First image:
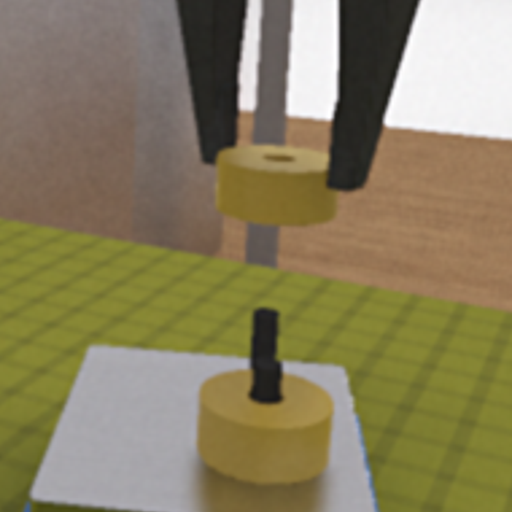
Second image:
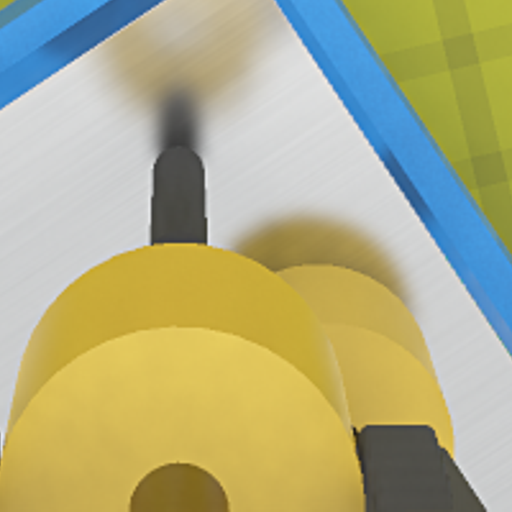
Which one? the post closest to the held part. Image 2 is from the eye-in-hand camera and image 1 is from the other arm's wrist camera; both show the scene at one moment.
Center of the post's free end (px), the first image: (266, 312)
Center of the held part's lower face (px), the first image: (275, 209)
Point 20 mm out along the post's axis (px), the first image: (270, 251)
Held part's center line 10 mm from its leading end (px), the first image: (277, 178)
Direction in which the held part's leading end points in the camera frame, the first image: [-0.03, 0.98, 0.22]
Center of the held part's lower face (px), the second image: (179, 406)
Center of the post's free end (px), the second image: (178, 260)
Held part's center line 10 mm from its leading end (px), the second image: (179, 468)
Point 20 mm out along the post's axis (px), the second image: (178, 348)
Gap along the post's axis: 33 mm
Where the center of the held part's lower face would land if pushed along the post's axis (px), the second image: (179, 250)
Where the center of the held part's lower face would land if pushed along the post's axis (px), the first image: (268, 311)
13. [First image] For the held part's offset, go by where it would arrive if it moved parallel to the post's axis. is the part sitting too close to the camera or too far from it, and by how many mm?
too far from the camera, 1 mm
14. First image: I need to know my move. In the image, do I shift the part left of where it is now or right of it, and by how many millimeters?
Left of it, 1 mm
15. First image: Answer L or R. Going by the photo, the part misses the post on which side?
R
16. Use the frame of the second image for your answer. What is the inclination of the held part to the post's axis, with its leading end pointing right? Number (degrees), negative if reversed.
0
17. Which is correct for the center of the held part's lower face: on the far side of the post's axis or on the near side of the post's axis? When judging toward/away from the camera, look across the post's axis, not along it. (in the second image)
Near side
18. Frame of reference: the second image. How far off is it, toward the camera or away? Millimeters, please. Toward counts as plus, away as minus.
+1 mm
